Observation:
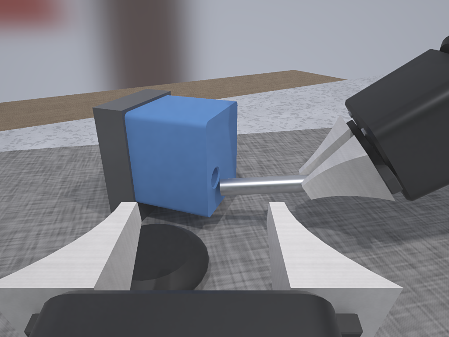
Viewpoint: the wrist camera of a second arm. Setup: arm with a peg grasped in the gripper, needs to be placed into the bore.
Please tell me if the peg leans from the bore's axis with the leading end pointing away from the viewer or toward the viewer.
toward
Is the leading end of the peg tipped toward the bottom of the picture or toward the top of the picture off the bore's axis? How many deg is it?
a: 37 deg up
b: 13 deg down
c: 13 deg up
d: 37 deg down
b
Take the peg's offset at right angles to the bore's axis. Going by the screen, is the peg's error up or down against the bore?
The error is down on the screen.
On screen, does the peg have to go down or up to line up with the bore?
Up
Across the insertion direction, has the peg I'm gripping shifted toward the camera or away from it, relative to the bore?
It has shifted away from the camera.
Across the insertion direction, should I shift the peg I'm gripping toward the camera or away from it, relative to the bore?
I should shift it toward the camera.
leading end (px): (221, 187)
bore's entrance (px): (215, 177)
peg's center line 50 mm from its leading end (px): (289, 184)
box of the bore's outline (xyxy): [211, 167, 219, 187]
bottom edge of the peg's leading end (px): (221, 195)
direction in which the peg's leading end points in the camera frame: [-0.99, 0.05, 0.15]
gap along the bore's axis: 0.34 cm
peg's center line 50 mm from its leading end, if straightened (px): (288, 199)
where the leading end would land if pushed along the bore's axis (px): (217, 186)
